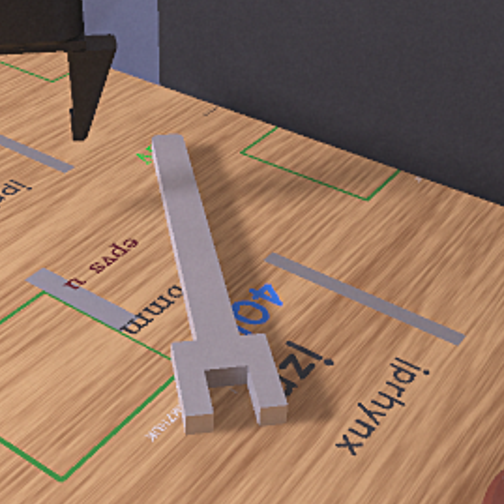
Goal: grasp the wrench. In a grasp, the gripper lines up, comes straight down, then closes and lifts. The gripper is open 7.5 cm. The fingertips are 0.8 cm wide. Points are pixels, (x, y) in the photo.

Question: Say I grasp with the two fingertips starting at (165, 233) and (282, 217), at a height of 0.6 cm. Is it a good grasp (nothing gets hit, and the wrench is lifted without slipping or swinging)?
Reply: No
